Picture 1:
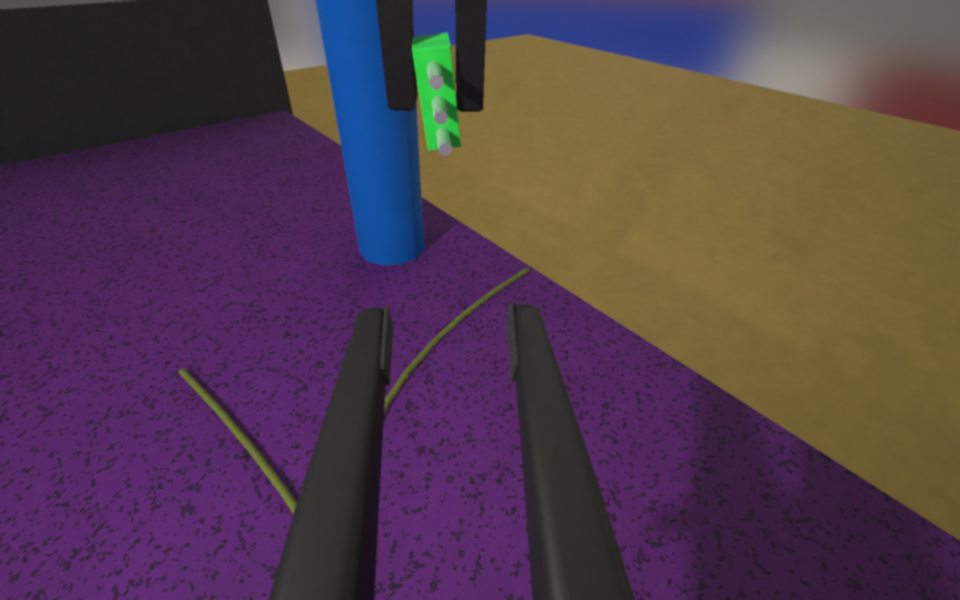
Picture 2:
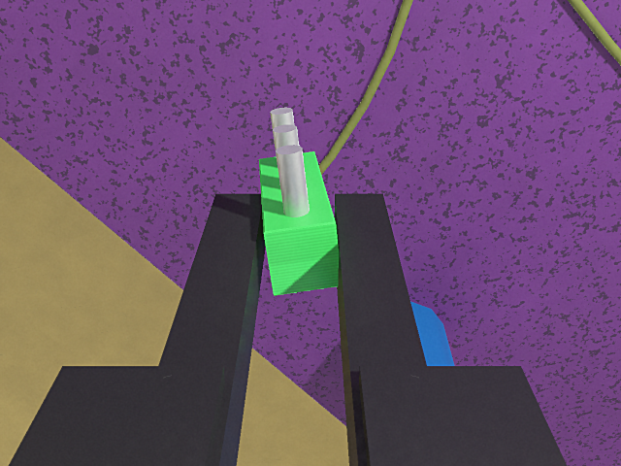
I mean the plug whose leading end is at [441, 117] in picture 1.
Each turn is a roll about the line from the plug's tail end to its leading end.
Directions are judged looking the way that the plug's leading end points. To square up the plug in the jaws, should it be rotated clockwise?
No
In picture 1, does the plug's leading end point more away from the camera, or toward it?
Toward
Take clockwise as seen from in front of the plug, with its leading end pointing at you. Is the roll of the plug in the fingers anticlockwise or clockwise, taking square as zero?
Anticlockwise
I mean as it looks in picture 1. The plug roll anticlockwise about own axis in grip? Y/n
Yes
